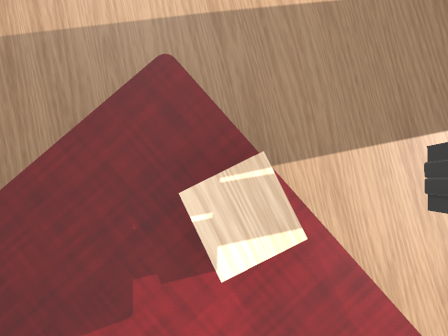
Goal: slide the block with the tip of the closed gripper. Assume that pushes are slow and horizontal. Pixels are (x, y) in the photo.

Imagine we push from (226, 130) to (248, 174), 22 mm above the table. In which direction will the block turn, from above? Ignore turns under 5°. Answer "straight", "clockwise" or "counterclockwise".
clockwise
